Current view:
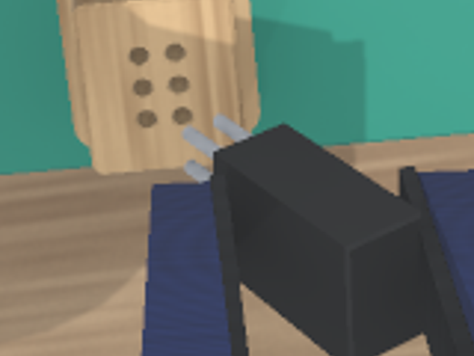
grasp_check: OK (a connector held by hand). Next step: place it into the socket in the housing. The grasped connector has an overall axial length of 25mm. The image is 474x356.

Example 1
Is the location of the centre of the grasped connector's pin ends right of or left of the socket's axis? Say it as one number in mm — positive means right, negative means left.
+3.6
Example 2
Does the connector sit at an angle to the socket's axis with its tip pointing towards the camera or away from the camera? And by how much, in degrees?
away, 1 deg
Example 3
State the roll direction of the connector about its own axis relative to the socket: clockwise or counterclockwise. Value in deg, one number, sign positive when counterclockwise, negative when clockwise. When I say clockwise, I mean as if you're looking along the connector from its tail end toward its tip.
-3
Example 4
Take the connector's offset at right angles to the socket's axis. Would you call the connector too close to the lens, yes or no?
No
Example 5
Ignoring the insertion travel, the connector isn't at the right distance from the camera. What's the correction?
Bring it closer to the camera.
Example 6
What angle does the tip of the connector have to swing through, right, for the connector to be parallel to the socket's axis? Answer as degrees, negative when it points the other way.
+32
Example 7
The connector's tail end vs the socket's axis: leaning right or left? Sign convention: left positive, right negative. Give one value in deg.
-32
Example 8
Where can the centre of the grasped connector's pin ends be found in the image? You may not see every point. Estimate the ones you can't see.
(205, 159)
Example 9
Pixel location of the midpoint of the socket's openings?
(161, 87)
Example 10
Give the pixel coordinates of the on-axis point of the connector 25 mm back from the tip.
(387, 293)
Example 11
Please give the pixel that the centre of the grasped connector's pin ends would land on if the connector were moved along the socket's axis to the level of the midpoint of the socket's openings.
(200, 117)
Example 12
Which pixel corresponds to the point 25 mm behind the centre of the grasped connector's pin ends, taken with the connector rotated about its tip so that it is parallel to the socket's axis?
(225, 339)
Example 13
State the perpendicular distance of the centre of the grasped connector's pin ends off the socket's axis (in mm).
5.1 mm
